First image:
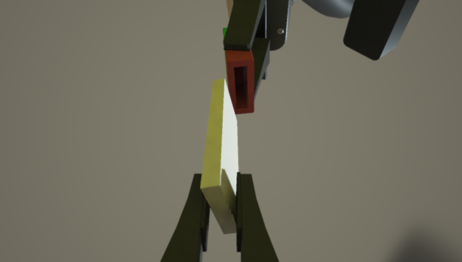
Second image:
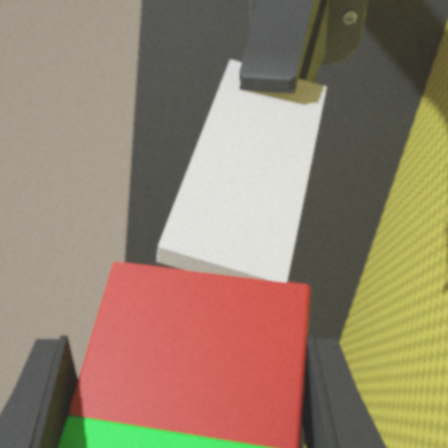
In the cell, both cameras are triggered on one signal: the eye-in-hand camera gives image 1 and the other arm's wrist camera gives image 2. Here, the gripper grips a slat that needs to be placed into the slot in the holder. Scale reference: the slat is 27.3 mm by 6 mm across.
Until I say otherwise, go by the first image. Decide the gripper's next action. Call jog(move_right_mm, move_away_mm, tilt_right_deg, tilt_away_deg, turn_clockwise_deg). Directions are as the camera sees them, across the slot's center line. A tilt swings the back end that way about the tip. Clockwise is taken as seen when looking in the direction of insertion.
jog(9.4, 0.5, 4, 5, 10)
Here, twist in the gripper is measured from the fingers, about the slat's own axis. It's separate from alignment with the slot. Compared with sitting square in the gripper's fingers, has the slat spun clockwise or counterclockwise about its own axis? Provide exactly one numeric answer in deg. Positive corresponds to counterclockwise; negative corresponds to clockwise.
14
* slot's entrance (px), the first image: [241, 89]
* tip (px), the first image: [225, 101]
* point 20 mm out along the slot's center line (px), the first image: [245, 112]
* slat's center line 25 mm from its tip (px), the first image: [224, 132]
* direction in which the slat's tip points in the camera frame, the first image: [0.00, -0.63, 0.77]
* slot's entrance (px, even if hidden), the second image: [210, 291]
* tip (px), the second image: [219, 272]
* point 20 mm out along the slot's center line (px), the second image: [226, 206]
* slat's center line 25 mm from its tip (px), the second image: [244, 187]
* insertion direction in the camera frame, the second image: [-0.17, 0.84, -0.52]
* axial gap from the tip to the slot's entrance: 9.7 mm
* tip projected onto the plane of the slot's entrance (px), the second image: [212, 314]
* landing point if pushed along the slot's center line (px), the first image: [224, 91]
